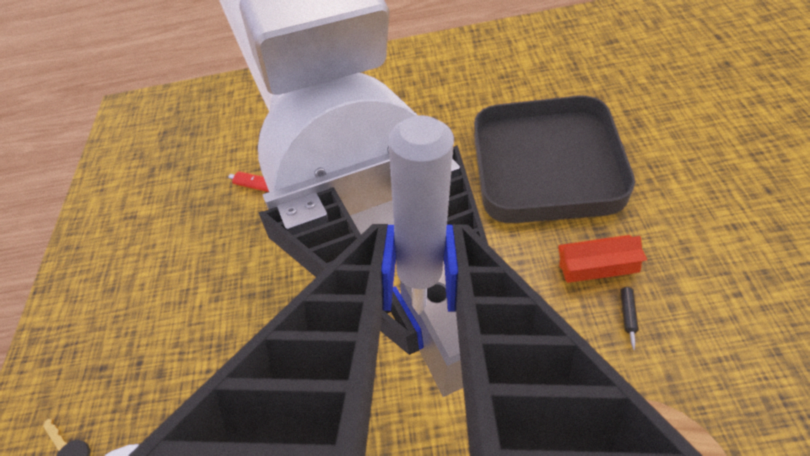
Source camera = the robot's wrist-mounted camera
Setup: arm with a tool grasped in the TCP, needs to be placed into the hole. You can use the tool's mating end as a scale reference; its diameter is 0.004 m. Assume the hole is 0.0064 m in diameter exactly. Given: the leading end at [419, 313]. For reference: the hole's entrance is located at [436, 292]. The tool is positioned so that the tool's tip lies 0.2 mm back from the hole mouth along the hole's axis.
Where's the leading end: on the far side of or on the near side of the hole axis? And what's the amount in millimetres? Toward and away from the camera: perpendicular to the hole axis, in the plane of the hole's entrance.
7.5 mm to the near side

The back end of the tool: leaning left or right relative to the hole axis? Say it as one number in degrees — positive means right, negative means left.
0
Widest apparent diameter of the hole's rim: 21 px
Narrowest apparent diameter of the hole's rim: 19 px
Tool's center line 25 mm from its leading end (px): [419, 267]
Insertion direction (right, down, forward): [0.02, 0.61, 0.79]
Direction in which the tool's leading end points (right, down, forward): [0.02, 0.61, 0.79]
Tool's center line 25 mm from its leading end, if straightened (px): [419, 267]
